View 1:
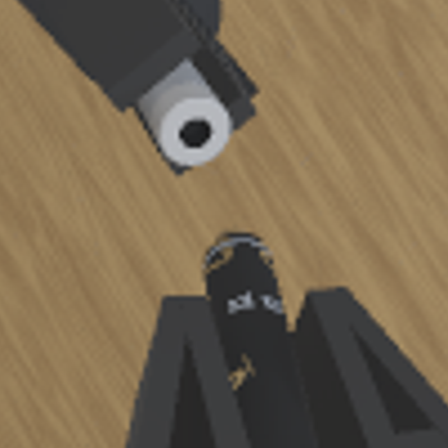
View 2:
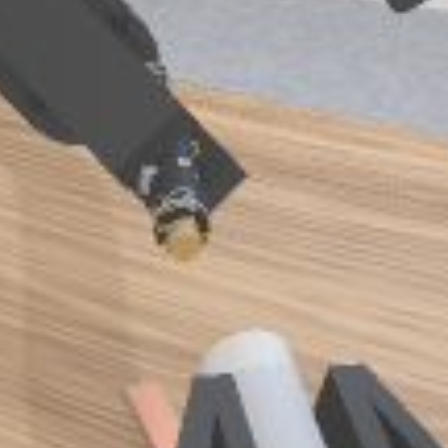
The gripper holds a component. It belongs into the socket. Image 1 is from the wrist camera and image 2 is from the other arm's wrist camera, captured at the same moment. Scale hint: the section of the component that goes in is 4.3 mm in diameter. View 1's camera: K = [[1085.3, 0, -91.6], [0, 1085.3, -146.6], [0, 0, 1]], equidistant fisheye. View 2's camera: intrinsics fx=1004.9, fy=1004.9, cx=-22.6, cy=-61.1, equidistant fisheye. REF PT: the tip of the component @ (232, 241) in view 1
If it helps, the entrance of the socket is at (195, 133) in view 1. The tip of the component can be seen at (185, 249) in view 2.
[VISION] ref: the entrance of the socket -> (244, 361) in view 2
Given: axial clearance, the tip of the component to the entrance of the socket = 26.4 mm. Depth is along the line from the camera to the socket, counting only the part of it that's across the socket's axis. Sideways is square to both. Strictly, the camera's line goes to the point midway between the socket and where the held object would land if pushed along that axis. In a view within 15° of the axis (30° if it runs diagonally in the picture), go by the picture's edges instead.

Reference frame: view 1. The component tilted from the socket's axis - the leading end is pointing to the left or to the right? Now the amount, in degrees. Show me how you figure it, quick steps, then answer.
Leading end at (232, 241)
30 mm back along its center line: (259, 381)
If it were straight, that would be at (309, 380)
The difference has a component of 49.2 px to the left
At about 9.42 px/mm, that's 49.2 / 9.42 = 5.2 mm
Its back end leans asin(5.2 / 30) = 10° that way, so its leading end points to the right
=> 10° right
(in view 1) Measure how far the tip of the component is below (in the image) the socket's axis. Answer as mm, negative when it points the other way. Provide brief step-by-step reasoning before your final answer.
Leading end at (232, 241), socket at (195, 133)
Gap along the axis ≈ 26.4 mm
Pushed straight in, it lands at (183, 155)
Its miss has a component of 21.5 px toward the bottom of the picture
Scale that way ≈ 6.28 px/mm
Offset = 21.5 / 6.28 = 3.4 mm
=> 3.4
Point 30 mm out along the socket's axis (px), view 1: (255, 230)
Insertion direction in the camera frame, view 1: [0.00, -0.15, 0.99]
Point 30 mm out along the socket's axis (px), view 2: (195, 215)
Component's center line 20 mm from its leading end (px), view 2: (174, 184)
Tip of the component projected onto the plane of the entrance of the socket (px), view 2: (226, 381)
